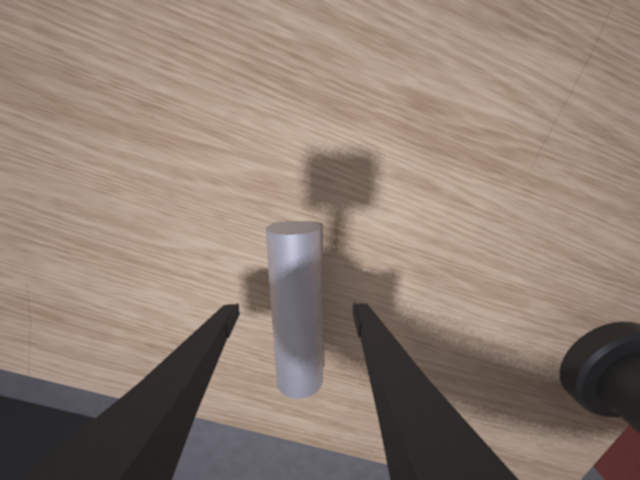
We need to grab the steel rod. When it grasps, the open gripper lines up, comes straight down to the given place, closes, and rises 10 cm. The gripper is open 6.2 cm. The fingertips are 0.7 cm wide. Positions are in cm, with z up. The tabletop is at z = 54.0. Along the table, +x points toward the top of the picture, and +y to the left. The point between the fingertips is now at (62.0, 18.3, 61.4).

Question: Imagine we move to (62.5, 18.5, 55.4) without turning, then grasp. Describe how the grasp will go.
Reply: It swings in the fingers, since they grip too far from its center of mass.

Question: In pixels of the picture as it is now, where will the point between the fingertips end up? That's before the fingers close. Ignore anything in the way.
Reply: (298, 260)

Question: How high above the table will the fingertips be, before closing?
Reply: 1.4 cm
